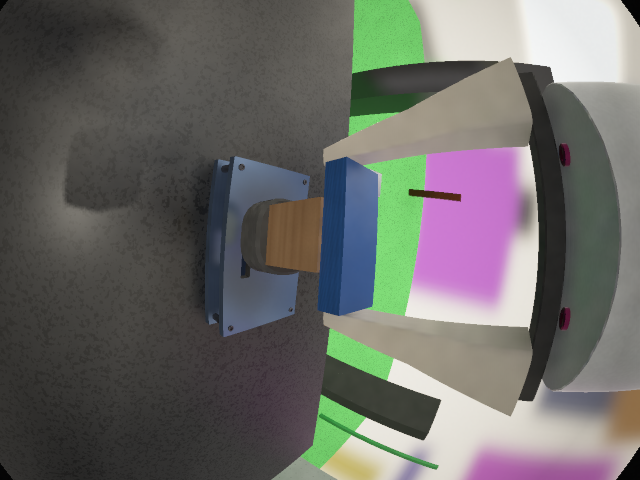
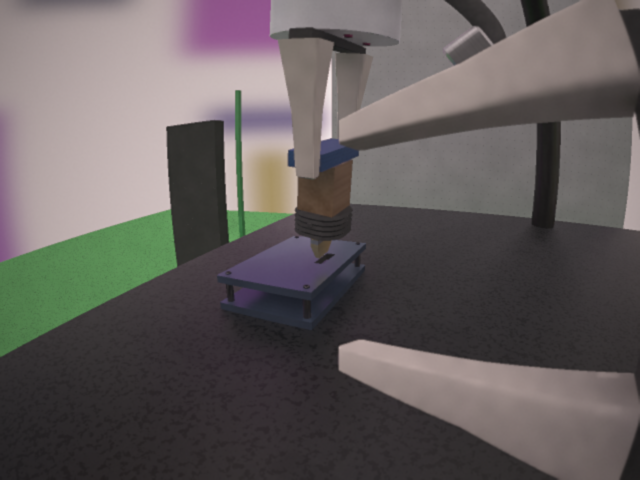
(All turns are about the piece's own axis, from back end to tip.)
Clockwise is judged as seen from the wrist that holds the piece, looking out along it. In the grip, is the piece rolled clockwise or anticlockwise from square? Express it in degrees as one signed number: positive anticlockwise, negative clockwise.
-5

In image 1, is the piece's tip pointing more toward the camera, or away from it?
away

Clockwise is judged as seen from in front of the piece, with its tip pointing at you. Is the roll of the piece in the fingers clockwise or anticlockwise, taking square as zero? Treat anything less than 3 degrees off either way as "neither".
anticlockwise
